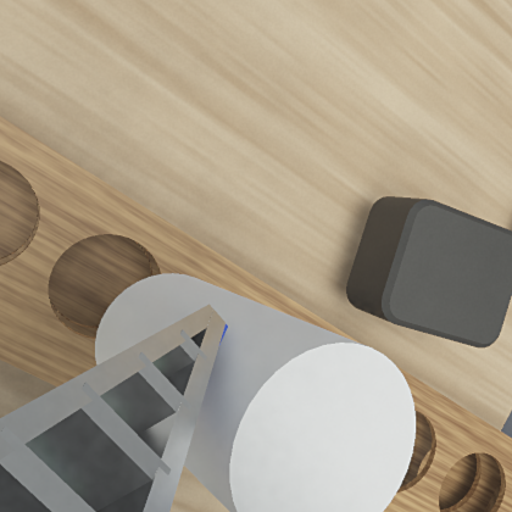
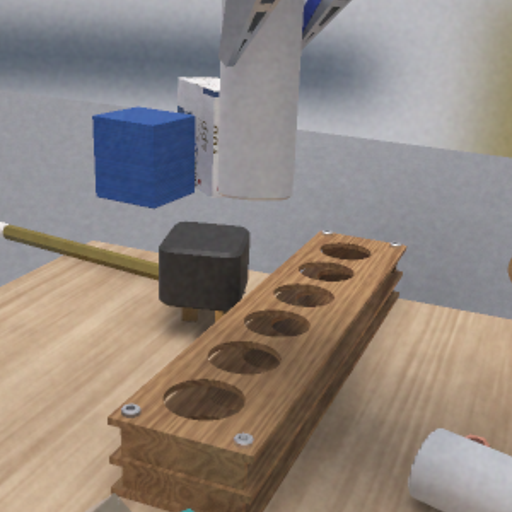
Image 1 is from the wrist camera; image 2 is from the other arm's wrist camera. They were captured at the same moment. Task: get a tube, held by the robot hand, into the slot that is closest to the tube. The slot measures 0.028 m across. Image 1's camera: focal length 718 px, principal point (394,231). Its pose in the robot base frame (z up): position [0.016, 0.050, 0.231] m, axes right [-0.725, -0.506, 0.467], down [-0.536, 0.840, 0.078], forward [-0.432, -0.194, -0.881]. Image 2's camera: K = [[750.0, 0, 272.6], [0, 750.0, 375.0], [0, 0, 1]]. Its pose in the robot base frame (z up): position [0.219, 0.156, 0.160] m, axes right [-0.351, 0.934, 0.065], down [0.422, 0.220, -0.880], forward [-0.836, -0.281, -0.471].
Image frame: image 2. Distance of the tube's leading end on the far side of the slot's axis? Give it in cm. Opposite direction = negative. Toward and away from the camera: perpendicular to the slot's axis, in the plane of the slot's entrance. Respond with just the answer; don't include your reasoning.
0.42
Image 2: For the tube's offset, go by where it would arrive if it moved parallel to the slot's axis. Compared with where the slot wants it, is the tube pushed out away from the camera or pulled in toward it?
Pushed out
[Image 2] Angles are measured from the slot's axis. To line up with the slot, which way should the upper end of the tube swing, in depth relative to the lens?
Toward the lens
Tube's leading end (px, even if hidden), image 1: (165,340)
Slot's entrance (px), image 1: (107,287)
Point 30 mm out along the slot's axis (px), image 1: (122,306)
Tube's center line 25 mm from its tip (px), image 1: (215,372)
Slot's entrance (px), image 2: (244,357)
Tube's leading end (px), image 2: (254,196)
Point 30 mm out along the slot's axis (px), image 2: (248,282)
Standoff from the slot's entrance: 6.05 cm
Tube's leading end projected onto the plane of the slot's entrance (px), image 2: (246,352)
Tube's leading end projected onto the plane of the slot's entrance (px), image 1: (123,292)
